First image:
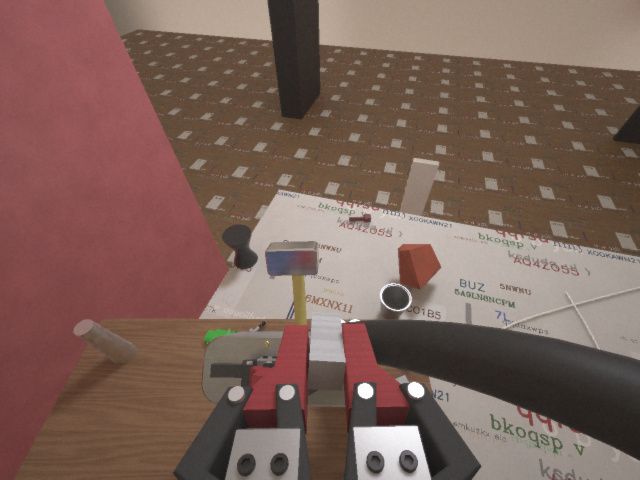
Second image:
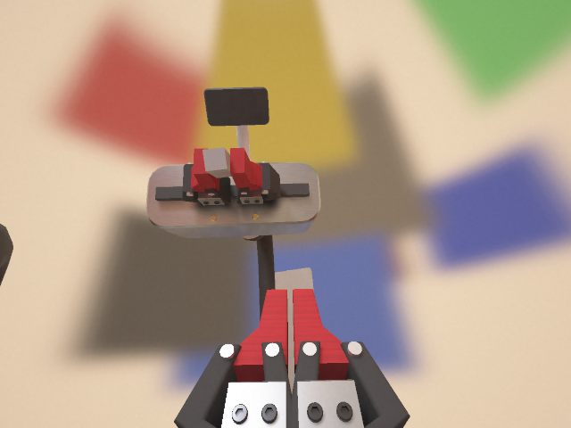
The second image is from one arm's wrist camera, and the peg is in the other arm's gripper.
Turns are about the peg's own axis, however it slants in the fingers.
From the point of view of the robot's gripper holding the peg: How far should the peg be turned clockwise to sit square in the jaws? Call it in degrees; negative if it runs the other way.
-6
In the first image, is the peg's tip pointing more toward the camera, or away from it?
away
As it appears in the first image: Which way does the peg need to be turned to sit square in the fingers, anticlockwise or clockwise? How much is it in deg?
anticlockwise, 6 deg
